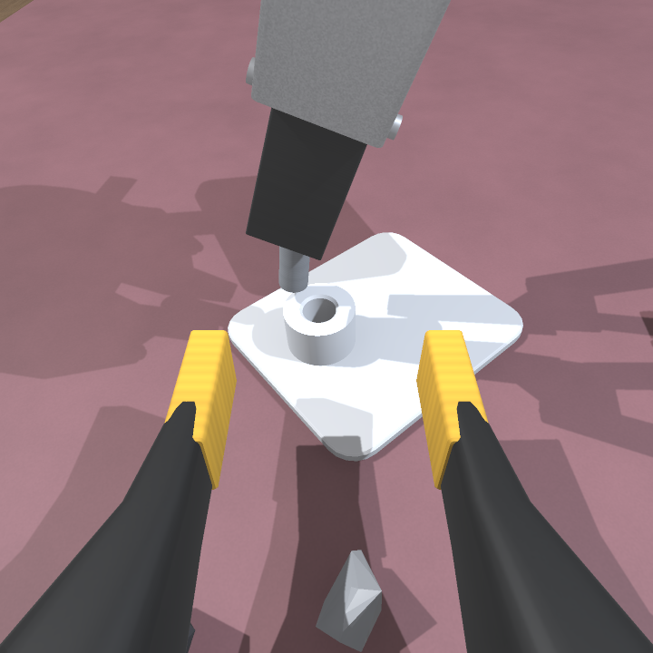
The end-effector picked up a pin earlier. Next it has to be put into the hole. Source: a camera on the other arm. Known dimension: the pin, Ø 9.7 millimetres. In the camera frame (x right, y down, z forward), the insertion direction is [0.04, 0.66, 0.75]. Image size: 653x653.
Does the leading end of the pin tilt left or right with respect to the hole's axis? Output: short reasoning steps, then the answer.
Leading end at (293, 284)
10 mm back along its center line: (294, 261)
If it were straight, that would be at (290, 261)
The difference has a component of 3.8 px right
At about 3.13 px/mm, that's 3.8 / 3.13 = 1.2 mm
Its tail end leans asin(1.2 / 10) = 7° that way, so its leading end points left
Final answer: left
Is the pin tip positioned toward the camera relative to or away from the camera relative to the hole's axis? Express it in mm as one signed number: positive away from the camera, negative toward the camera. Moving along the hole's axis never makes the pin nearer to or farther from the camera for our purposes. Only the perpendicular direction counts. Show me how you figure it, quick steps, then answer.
Leading end at (293, 284), hole at (319, 308)
Gap along the axis ≈ 5.0 mm
Pushed straight in, it lands at (294, 295)
Its miss has a component of 15.6 px away from the camera
Scale that way ≈ 2.11 px/mm
Offset = 15.6 / 2.11 = 7.4 mm
Final answer: +7.4
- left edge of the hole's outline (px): (302, 310)
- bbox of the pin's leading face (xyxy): [281, 276, 305, 292]
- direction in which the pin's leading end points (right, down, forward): [-0.08, 0.67, 0.74]
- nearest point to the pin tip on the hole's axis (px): (318, 297)
